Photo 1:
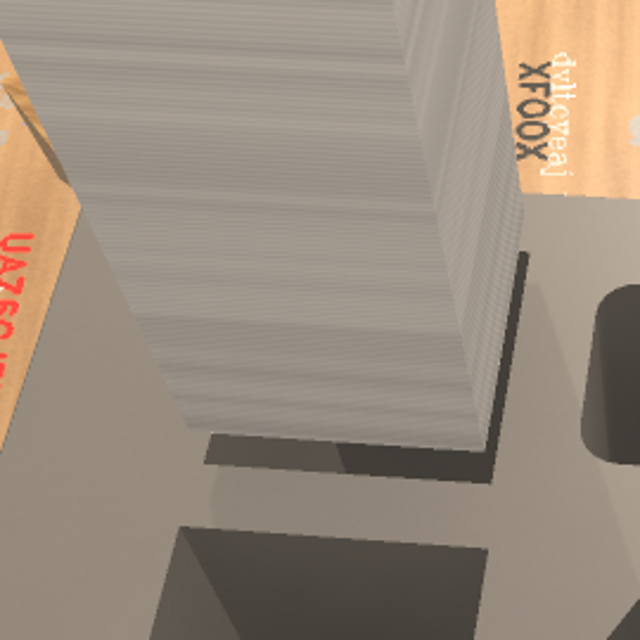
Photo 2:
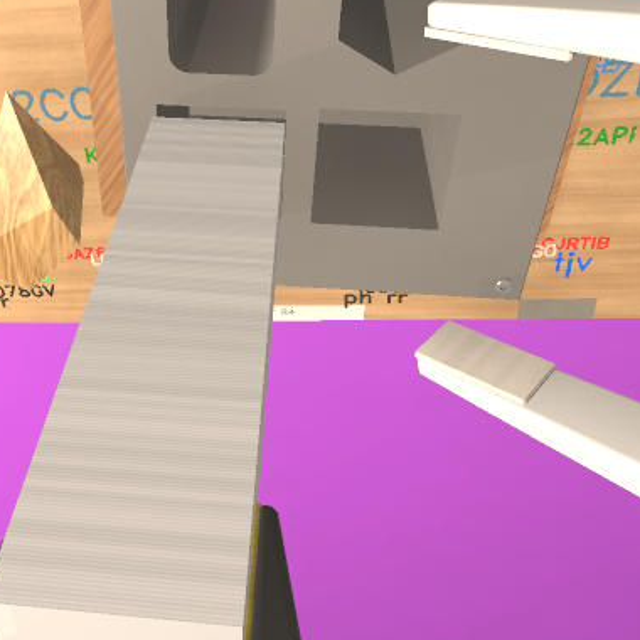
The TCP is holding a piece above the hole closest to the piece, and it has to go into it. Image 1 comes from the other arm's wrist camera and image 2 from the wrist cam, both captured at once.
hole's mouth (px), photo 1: (372,354)
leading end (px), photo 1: (362,320)
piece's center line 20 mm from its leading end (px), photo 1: (326,195)
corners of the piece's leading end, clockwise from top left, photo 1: (252,201), (524,217), (484,451), (189,431)
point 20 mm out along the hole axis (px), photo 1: (338,236)
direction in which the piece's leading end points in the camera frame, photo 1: [0.03, 0.48, 0.88]
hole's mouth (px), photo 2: (221,164)
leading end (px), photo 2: (218,176)
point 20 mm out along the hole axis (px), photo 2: (212,208)
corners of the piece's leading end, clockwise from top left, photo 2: (152,116), (285,122), (279,232), (158,225)
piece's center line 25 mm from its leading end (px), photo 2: (206,236)
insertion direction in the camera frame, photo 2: [0.10, -0.62, 0.78]
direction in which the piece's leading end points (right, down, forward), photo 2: [0.10, -0.62, 0.78]
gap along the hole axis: 6.2 mm
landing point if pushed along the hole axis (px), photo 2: (221,163)
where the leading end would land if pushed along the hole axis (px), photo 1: (372,354)
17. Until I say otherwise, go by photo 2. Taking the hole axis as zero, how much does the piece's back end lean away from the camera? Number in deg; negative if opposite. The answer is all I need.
0
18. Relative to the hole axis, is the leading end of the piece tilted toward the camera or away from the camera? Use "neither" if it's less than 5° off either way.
neither
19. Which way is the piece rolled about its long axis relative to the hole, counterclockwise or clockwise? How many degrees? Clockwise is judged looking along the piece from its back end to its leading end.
0°
